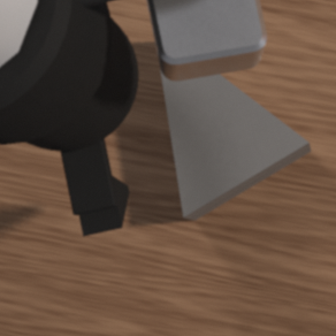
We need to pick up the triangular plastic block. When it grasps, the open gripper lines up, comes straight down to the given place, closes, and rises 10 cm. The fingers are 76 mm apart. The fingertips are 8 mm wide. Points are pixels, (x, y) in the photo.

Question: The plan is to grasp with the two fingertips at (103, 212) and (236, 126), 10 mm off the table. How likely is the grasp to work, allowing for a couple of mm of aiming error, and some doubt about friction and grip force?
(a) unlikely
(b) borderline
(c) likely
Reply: a
